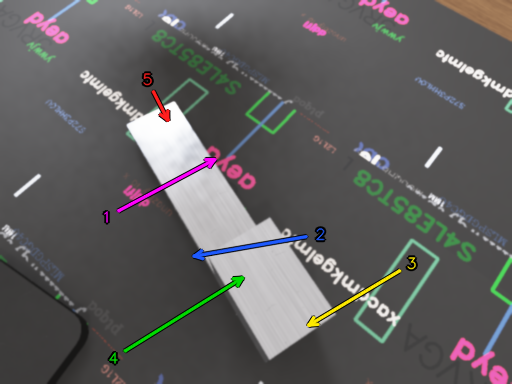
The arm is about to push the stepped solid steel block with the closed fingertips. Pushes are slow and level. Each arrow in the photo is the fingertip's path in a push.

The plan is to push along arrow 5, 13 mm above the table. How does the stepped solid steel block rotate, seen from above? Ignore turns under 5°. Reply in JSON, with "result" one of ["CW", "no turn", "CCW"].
{"result": "no turn"}
